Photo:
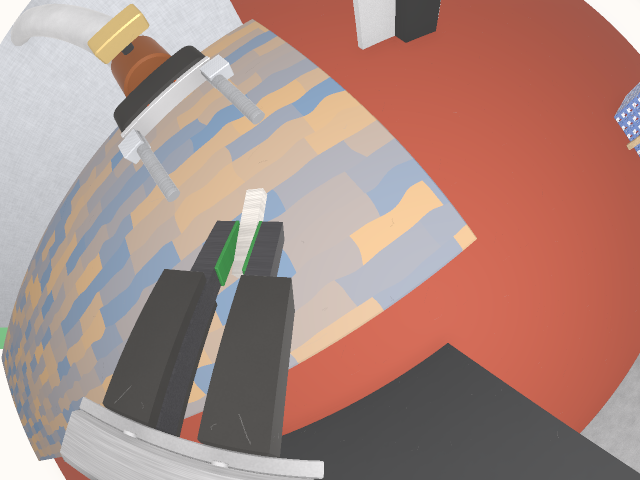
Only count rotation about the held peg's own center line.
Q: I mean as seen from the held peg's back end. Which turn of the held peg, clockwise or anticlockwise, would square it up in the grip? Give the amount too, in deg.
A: Clockwise, 10.0°
